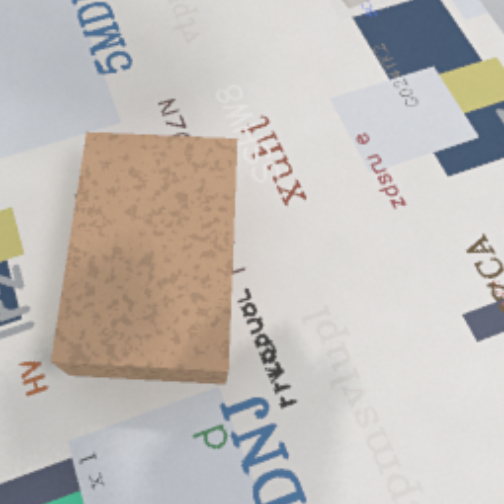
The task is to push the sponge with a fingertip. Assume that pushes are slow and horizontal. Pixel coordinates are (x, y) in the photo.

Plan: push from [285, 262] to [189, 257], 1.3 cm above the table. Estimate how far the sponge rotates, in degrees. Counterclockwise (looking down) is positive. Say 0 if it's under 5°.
0

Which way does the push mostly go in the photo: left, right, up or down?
left
